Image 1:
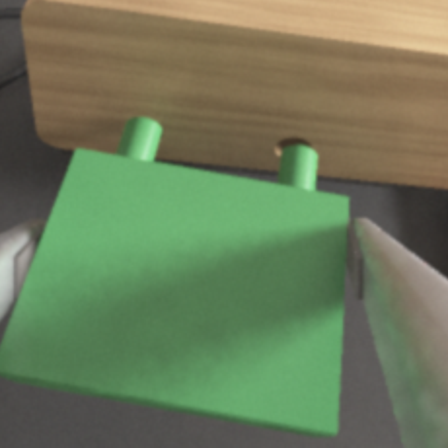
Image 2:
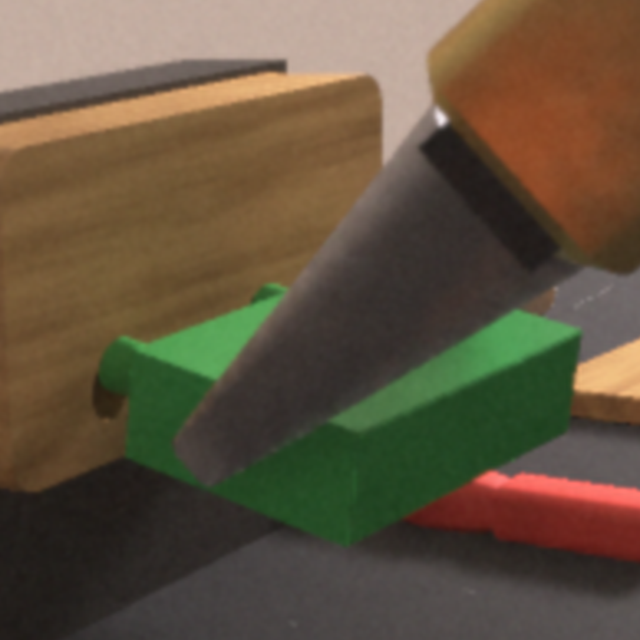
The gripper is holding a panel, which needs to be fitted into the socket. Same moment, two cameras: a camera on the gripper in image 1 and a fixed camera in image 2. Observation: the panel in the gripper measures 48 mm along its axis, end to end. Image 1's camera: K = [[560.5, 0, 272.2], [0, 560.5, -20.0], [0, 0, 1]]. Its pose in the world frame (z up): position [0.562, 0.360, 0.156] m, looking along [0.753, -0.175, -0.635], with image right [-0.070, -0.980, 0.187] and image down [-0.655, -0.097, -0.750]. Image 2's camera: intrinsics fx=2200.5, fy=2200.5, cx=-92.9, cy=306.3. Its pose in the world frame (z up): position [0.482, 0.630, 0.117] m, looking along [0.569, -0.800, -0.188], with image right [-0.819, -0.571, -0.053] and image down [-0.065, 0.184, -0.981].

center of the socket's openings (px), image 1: (219, 140)
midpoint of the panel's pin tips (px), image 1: (222, 137)
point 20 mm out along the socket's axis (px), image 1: (212, 225)
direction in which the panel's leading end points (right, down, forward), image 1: [0.14, -0.75, 0.65]
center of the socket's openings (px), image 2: (174, 367)
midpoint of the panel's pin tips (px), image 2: (190, 333)
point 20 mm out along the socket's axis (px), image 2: (293, 380)
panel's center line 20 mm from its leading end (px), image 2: (301, 373)
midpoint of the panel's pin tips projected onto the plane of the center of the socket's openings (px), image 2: (173, 332)
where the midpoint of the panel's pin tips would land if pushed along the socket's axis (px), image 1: (222, 126)

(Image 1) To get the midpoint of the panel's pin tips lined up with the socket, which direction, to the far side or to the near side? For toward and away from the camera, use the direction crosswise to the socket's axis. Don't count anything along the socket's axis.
far side

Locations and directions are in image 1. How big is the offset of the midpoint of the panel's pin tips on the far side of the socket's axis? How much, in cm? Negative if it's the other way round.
-0.53

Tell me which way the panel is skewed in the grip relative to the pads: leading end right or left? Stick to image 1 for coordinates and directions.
right

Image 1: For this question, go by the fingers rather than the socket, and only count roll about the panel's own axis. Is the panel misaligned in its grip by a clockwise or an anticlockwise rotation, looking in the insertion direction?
Clockwise

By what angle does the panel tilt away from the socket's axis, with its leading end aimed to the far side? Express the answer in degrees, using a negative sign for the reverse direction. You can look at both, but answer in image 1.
-10

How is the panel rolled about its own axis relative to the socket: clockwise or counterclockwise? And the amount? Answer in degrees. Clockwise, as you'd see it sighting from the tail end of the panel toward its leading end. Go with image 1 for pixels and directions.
counterclockwise, 4°

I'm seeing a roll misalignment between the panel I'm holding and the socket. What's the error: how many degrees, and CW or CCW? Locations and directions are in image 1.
4° CCW

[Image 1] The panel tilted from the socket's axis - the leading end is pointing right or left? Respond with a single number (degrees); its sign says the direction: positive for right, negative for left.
7
